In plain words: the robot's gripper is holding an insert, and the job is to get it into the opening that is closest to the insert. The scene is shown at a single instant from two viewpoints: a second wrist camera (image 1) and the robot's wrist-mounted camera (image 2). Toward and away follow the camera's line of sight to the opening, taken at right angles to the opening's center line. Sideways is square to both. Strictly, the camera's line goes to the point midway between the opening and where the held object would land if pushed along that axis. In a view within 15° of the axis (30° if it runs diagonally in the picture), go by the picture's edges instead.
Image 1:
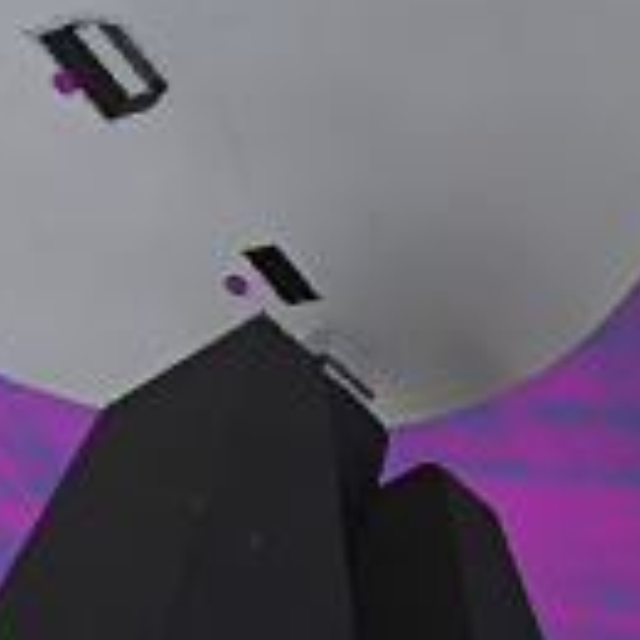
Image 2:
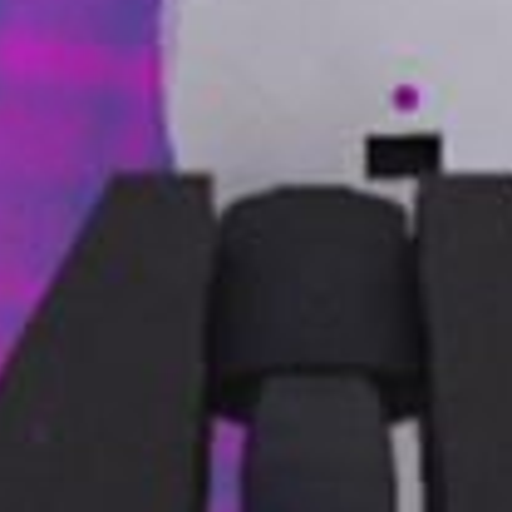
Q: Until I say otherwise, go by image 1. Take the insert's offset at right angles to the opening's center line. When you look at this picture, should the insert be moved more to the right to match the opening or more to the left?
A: left

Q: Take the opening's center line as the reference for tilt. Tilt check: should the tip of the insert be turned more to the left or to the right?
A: right

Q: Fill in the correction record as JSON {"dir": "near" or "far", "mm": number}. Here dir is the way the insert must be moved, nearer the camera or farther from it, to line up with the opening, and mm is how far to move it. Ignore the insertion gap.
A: {"dir": "near", "mm": 2.8}

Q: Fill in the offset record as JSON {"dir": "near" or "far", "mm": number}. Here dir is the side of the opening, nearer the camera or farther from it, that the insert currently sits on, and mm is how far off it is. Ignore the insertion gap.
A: {"dir": "far", "mm": 2.8}
